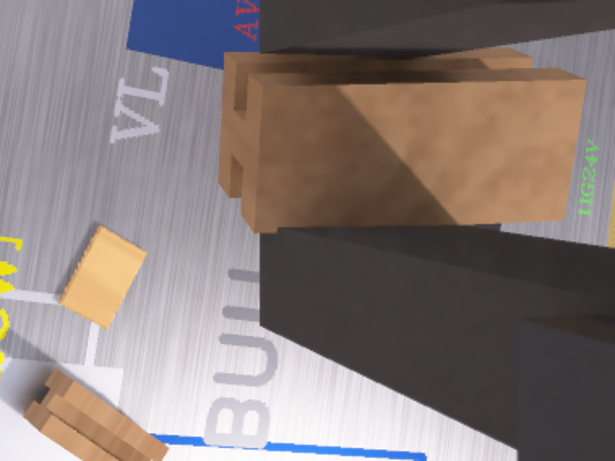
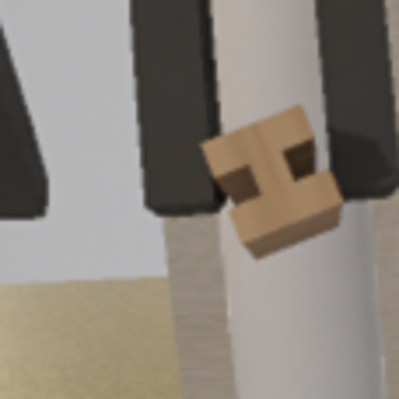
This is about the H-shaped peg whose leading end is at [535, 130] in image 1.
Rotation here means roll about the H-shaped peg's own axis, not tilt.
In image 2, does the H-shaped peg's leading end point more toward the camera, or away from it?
toward
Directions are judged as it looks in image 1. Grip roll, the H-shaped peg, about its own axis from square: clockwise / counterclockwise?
clockwise
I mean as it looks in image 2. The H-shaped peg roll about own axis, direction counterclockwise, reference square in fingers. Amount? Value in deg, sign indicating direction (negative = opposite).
+17
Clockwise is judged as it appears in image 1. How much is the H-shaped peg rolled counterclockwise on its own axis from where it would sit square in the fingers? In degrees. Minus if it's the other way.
-17
